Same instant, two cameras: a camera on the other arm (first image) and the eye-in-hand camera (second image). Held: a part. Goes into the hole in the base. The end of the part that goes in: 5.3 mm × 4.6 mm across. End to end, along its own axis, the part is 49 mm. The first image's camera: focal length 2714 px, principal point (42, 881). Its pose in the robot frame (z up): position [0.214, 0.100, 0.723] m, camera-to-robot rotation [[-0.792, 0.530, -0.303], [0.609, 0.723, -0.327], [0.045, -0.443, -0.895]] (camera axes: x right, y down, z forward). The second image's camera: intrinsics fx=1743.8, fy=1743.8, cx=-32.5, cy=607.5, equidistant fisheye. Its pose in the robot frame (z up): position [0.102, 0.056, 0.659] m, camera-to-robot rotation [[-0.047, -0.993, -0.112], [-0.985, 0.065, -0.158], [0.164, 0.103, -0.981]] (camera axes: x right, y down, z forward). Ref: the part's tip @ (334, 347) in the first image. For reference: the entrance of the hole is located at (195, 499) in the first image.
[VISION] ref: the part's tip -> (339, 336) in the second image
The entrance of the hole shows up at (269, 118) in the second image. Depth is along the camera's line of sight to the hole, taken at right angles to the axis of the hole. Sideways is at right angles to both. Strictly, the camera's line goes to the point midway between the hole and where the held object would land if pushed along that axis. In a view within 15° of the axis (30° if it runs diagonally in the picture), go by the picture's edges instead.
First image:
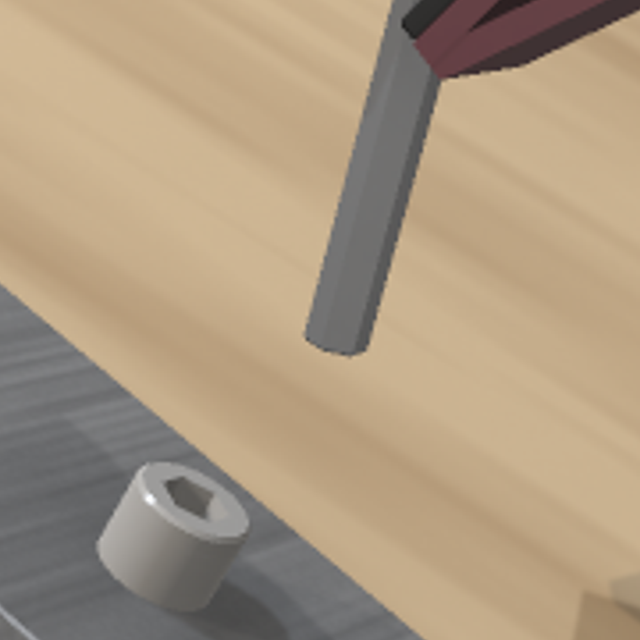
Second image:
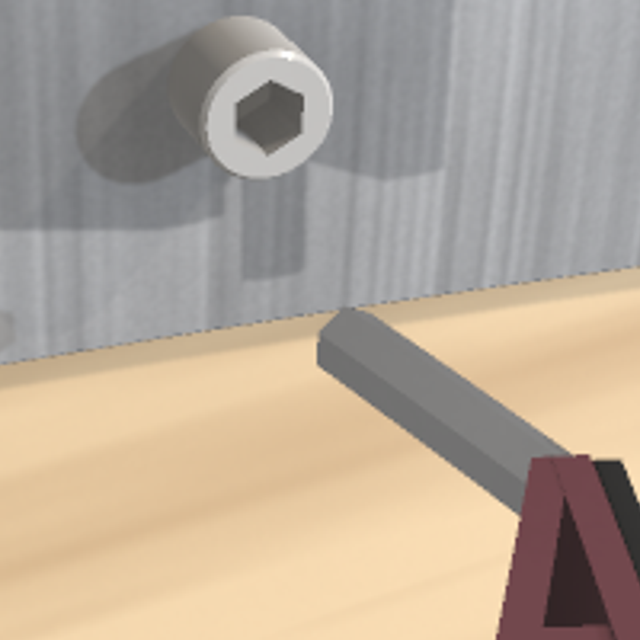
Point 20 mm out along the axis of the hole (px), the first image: (316, 293)
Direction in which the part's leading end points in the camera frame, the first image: [-0.21, 0.87, 0.45]
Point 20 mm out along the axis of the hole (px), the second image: (386, 246)
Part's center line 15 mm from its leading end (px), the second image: (487, 442)
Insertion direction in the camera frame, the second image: [-0.23, -0.62, 0.75]
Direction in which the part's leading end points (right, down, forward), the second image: [-0.50, -0.55, 0.67]
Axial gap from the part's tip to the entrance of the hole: 12.9 mm
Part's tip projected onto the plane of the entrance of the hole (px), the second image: (271, 249)
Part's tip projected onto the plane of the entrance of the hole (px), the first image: (259, 473)
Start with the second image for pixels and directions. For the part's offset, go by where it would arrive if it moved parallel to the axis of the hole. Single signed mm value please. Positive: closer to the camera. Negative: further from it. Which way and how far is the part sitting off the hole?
-9.1
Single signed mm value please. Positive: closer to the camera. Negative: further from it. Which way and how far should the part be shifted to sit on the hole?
9.1
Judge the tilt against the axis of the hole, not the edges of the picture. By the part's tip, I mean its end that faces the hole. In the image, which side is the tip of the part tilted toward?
Left
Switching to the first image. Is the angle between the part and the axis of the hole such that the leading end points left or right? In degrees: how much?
Right, 15.5°
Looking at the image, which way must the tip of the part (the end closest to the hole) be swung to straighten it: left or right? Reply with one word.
left
